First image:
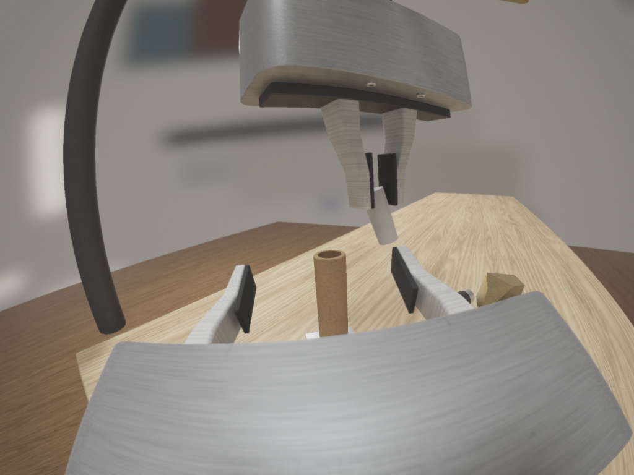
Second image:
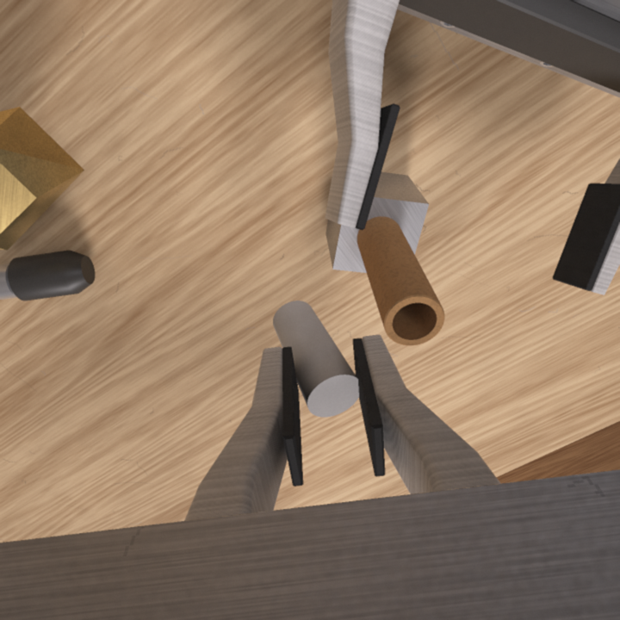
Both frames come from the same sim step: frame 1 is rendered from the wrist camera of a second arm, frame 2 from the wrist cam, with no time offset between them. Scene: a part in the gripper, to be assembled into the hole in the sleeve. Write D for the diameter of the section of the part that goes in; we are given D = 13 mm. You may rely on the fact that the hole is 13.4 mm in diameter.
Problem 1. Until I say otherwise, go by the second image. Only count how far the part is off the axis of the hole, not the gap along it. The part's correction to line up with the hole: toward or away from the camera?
Away
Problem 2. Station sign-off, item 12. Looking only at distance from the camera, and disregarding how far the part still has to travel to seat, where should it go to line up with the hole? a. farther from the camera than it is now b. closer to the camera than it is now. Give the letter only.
a
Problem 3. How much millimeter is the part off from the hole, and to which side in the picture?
34 mm to the left
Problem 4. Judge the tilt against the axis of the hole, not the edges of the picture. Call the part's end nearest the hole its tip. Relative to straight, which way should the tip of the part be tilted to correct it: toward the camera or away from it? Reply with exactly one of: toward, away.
away
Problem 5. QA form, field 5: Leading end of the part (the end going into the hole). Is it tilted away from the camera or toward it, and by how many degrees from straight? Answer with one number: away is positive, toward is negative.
-9°
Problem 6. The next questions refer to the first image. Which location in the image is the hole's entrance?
[329, 254]
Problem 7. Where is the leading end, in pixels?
[388, 240]
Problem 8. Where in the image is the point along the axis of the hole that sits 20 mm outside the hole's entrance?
[327, 219]
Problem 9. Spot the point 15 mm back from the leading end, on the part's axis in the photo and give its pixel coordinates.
[380, 217]
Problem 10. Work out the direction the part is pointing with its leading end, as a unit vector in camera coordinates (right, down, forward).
[0.37, 0.90, 0.23]
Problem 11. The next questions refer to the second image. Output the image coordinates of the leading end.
[293, 318]
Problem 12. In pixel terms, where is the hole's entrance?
[414, 321]
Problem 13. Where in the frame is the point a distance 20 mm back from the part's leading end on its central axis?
[317, 364]
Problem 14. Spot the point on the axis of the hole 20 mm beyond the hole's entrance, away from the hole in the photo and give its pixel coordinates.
[432, 363]
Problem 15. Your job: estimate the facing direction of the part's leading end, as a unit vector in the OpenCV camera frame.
[-0.34, -0.58, 0.74]
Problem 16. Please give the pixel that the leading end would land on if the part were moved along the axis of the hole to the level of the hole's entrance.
[292, 311]
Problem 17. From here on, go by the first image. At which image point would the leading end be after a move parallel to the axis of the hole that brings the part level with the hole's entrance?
[388, 246]
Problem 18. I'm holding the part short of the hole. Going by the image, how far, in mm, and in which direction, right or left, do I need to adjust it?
34 mm, left
